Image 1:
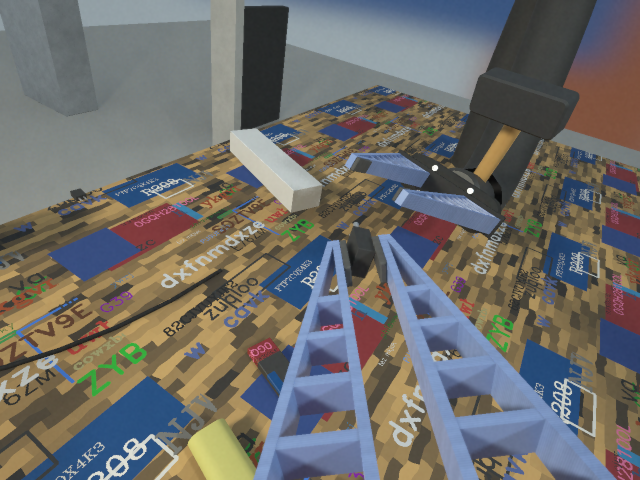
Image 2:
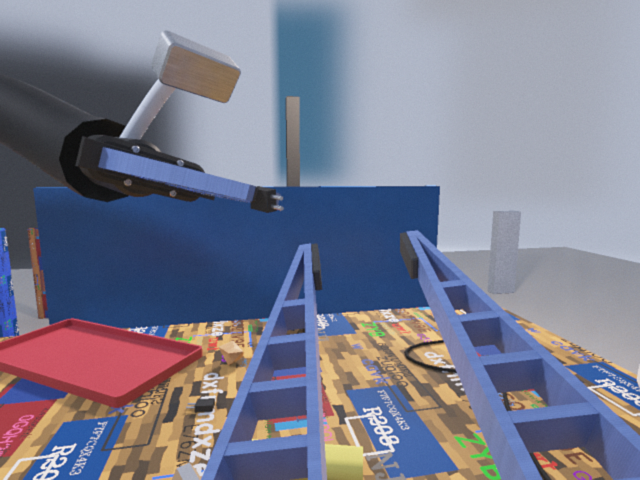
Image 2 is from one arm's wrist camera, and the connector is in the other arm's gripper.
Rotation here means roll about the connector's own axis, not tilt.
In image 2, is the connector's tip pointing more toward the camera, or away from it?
toward

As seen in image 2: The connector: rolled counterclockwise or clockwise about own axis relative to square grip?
counterclockwise

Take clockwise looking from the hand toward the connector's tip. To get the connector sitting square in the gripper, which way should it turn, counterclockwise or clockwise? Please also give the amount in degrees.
counterclockwise, 22 degrees

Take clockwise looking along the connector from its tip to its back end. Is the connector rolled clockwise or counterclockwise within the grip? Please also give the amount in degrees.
counterclockwise, 22 degrees
